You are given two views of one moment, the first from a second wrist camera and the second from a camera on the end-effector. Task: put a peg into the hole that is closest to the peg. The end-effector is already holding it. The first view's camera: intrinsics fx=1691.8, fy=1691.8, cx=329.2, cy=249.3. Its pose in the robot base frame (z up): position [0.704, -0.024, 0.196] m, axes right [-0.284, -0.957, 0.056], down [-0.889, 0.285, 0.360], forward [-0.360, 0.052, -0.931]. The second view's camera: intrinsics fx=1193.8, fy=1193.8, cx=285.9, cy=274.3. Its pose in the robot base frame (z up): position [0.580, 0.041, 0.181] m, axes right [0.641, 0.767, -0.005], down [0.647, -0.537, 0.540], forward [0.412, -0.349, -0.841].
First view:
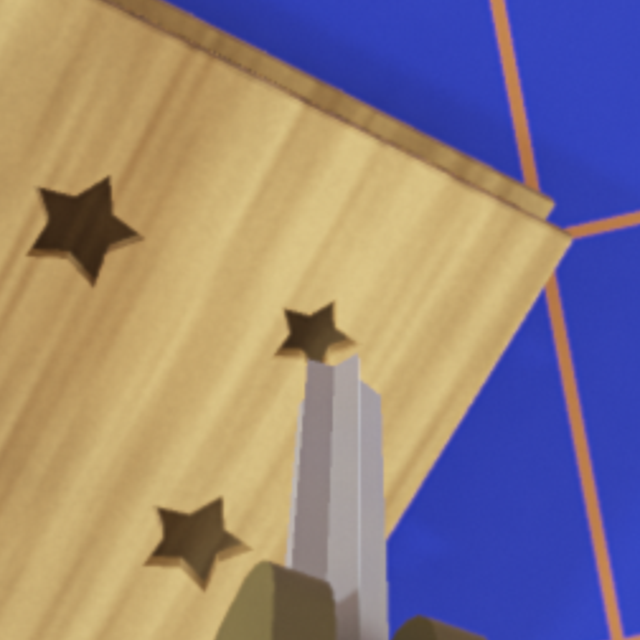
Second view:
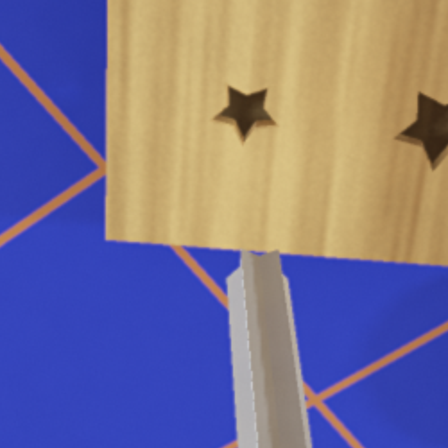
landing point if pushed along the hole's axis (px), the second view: (262, 161)
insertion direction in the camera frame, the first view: [-0.06, -0.36, 0.93]
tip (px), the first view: (337, 388)
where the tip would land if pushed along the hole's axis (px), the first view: (321, 269)
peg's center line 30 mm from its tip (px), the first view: (332, 550)

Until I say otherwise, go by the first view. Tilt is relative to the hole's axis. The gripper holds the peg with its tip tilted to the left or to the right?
The tip is tilted to the right.

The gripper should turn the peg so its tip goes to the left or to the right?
So the tip goes to the left.
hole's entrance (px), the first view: (313, 338)

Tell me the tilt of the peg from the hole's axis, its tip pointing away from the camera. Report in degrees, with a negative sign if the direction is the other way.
2.9

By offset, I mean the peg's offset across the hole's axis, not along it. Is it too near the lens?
Yes

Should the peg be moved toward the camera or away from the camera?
away from the camera
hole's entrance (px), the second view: (245, 113)
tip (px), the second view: (257, 270)
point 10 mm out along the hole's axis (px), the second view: (243, 145)
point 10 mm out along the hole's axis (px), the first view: (317, 377)
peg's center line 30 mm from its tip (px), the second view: (275, 430)
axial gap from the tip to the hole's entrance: 29.0 mm

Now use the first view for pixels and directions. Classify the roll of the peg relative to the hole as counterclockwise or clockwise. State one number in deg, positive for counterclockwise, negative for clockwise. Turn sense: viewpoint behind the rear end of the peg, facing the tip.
0.6

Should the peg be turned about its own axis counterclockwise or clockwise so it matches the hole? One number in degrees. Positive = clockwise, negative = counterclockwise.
0.6

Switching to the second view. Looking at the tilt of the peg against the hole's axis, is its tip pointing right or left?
left

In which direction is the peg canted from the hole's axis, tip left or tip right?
left
